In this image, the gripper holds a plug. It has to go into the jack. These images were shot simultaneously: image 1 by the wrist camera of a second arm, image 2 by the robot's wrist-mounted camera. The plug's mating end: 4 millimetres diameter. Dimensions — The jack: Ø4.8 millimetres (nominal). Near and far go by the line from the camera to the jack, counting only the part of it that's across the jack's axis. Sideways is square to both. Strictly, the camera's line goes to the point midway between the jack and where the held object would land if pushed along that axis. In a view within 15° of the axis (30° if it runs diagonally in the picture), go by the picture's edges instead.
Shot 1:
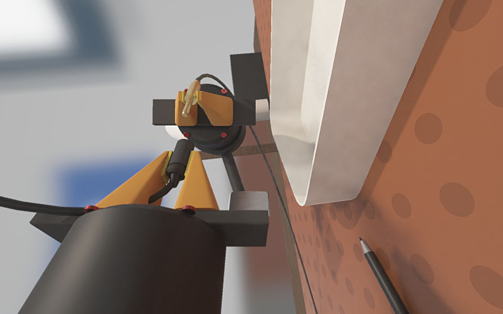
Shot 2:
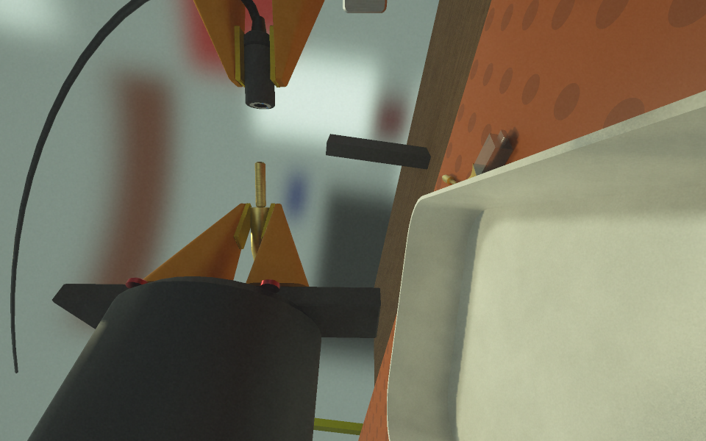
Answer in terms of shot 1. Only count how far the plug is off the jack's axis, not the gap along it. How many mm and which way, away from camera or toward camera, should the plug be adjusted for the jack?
5.6 mm away from the camera.
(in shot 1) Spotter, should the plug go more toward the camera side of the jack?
No
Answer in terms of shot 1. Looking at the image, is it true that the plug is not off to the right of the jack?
Yes
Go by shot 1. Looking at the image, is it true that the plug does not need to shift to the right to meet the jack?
No
